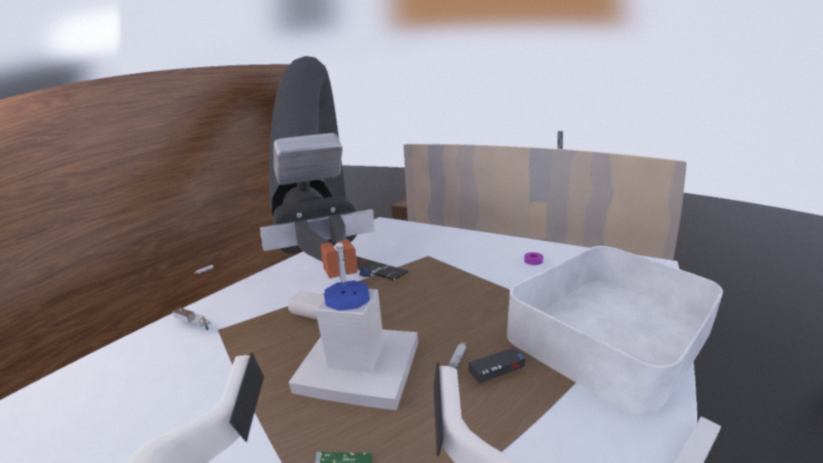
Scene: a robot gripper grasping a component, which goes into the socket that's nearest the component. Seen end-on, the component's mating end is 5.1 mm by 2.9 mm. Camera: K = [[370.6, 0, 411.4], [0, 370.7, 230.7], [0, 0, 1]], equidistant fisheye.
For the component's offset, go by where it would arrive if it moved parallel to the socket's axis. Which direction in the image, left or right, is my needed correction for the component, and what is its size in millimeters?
Left, 1 mm
